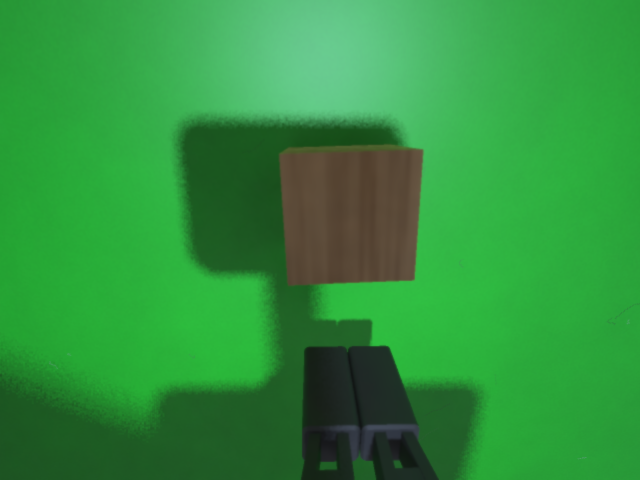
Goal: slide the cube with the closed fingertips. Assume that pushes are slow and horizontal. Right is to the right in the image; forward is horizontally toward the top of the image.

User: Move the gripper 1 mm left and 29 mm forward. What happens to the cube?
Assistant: It slides along with almost no turn.

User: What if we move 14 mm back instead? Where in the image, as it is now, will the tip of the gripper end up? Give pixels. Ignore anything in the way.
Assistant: (344, 404)

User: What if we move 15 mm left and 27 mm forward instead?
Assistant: (278, 254)
